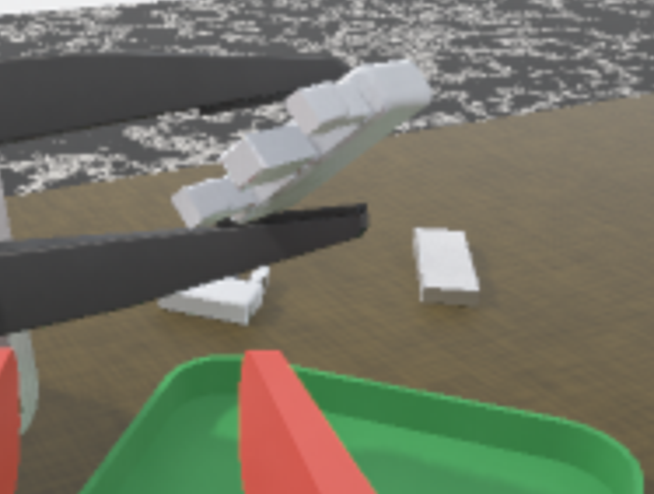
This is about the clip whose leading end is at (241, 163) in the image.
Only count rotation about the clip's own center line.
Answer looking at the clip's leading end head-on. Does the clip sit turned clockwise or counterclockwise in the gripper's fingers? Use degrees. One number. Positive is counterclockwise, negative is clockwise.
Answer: 28
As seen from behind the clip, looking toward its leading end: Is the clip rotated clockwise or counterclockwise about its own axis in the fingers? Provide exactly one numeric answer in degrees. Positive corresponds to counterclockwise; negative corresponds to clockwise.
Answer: -28
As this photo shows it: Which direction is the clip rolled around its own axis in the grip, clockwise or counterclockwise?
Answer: Counterclockwise
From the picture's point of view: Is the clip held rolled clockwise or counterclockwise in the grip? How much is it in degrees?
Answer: Counterclockwise, 28 degrees
